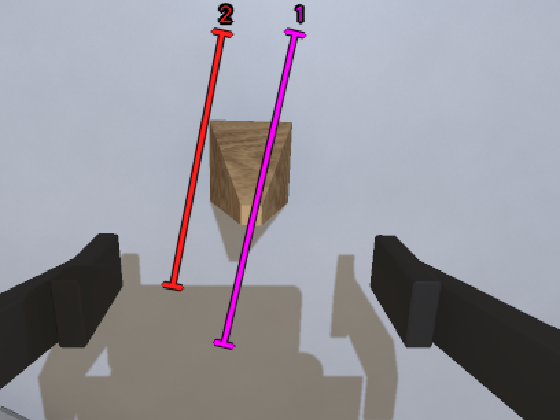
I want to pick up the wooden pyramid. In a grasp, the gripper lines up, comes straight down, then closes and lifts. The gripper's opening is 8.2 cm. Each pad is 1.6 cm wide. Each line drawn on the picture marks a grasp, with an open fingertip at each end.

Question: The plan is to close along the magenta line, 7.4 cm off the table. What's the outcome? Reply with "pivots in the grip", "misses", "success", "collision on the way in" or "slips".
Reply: success
